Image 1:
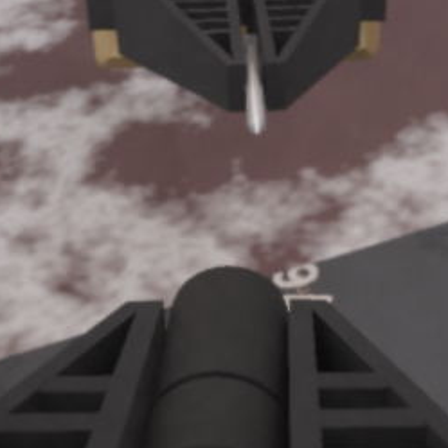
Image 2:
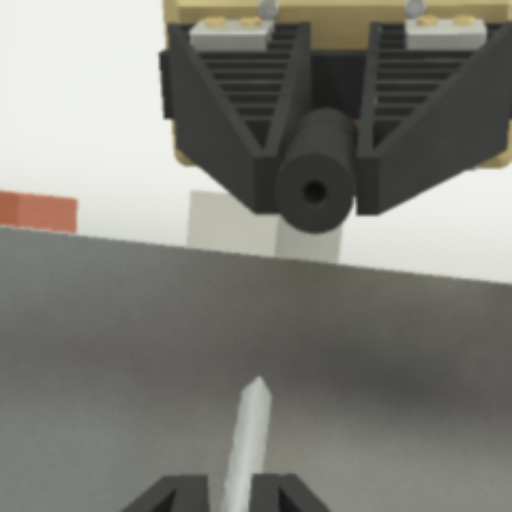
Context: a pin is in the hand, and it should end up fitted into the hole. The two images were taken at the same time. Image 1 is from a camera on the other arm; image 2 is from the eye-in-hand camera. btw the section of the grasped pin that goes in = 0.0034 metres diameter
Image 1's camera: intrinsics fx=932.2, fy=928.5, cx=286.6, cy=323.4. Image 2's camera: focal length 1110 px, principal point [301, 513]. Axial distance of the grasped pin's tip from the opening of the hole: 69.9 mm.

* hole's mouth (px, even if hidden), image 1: [229, 318]
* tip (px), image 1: [257, 133]
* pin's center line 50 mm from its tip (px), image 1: [252, 62]
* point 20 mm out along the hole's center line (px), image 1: [236, 244]
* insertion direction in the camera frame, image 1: [0.01, 0.50, -0.86]
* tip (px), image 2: [259, 378]
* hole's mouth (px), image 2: [314, 194]
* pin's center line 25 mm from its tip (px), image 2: [242, 488]
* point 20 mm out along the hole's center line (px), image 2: [305, 232]
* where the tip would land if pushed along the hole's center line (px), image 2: [305, 201]
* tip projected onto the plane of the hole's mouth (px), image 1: [244, 327]

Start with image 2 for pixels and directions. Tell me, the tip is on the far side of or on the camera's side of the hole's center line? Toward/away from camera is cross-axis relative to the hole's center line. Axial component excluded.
far side

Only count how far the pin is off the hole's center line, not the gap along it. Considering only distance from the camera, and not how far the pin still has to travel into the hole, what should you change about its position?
Move it closer to the camera

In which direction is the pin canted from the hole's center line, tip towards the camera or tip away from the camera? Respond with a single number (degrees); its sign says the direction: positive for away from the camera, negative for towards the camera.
0.8

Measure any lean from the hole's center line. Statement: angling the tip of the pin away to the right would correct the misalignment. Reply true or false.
true

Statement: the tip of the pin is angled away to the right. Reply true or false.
false
